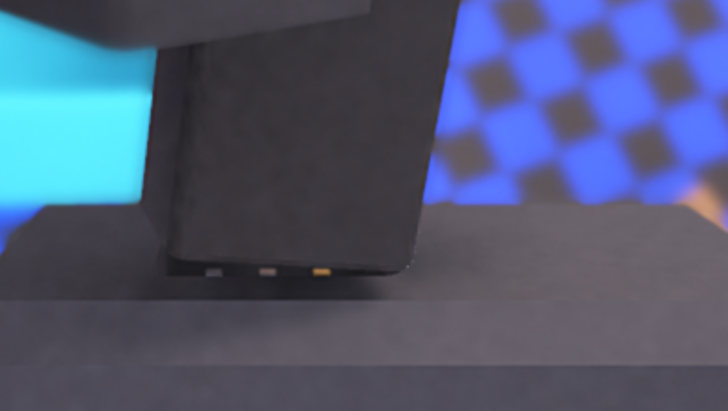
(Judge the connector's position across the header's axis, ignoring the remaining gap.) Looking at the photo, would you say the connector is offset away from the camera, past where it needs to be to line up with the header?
No

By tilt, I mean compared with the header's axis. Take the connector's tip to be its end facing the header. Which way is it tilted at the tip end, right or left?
left

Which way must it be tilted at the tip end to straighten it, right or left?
right

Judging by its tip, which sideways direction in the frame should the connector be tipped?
Right
